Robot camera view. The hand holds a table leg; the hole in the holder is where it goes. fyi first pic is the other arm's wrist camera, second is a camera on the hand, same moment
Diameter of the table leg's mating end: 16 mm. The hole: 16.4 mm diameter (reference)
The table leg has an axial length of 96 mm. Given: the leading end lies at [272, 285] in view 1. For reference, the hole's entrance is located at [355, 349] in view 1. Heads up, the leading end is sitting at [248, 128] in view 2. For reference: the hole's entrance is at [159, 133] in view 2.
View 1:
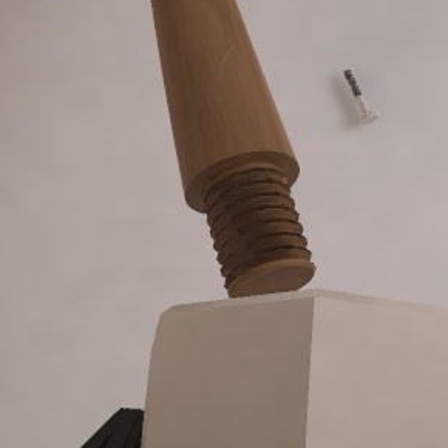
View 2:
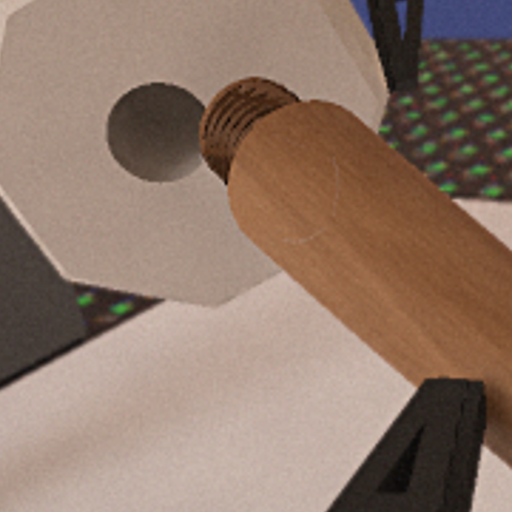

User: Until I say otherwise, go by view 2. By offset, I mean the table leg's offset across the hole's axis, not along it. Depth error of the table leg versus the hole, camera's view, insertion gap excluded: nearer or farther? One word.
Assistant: nearer
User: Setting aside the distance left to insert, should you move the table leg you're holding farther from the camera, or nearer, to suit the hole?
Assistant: Farther
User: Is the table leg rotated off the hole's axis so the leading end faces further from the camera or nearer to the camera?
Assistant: further
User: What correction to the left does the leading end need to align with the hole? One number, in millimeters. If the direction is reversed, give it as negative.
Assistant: 13.1
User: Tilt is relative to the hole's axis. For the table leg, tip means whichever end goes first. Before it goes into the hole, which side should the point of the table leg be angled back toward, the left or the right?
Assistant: It should be angled back toward the right.
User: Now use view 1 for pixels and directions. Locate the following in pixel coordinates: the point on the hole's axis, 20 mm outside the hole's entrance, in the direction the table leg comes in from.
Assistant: [360, 238]
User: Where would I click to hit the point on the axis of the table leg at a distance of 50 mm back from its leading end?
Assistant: [207, 58]
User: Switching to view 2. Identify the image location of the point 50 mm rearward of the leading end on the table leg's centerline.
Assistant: [411, 273]
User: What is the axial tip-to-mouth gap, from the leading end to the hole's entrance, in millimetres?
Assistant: 9.8 mm
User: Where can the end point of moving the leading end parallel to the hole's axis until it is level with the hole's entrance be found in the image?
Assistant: [247, 100]
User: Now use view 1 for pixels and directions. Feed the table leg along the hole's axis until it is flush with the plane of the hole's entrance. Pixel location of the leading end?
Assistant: [267, 341]
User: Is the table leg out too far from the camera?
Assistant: No
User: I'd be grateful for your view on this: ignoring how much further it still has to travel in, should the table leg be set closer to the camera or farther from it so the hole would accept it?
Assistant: farther
